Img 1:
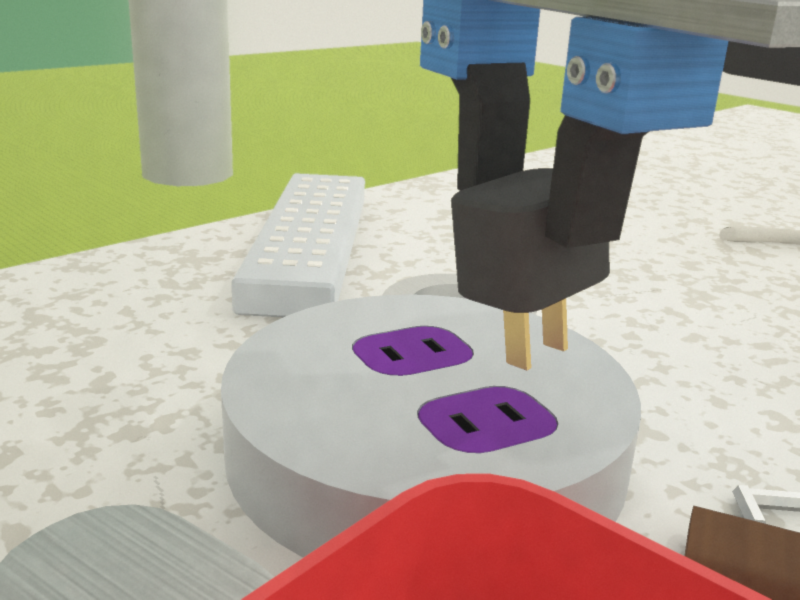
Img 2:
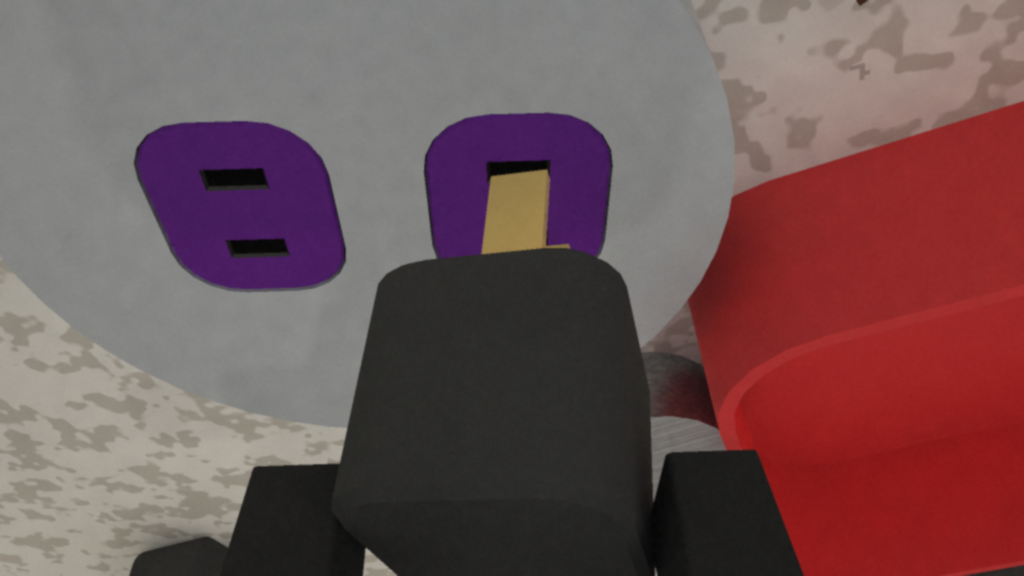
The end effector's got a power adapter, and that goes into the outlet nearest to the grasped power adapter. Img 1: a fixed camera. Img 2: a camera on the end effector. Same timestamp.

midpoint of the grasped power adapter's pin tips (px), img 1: (537, 357)
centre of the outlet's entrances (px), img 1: (487, 417)
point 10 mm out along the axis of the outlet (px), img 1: (491, 379)
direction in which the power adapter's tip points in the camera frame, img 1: [0.10, 0.93, 0.36]
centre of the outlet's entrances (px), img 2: (518, 207)
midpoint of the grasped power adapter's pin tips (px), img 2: (533, 213)
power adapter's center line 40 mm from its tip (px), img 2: (506, 559)
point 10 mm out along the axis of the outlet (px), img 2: (521, 259)
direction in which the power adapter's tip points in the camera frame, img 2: [0.07, -0.81, 0.59]
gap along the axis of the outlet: 14.0 mm
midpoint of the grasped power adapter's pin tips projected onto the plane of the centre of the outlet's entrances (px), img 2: (527, 139)
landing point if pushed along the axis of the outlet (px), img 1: (531, 409)

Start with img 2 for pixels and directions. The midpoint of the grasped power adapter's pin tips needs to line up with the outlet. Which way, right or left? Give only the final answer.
left

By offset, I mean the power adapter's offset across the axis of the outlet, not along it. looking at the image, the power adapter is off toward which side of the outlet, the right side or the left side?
the right side

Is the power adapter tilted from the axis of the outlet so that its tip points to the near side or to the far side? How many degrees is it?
near side, 6 degrees

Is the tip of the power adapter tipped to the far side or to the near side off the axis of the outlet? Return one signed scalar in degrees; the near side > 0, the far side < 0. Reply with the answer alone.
6

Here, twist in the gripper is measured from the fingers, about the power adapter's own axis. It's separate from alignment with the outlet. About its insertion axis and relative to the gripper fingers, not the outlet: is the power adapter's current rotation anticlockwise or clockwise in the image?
anticlockwise

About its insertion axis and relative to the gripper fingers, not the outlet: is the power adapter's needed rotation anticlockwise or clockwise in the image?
clockwise

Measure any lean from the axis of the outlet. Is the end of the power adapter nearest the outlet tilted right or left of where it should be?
right

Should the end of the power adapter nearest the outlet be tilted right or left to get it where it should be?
left

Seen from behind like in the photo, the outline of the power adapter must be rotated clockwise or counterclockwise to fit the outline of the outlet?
clockwise

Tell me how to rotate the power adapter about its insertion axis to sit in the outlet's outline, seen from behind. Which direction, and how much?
Clockwise, 13 degrees

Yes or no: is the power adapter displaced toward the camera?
Yes

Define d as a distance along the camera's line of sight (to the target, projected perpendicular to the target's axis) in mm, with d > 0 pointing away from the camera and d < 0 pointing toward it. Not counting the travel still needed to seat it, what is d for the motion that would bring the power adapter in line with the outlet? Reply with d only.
11.5

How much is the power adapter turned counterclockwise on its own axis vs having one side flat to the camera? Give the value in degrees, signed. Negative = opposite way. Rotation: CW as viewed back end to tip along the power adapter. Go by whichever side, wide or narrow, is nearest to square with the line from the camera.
16
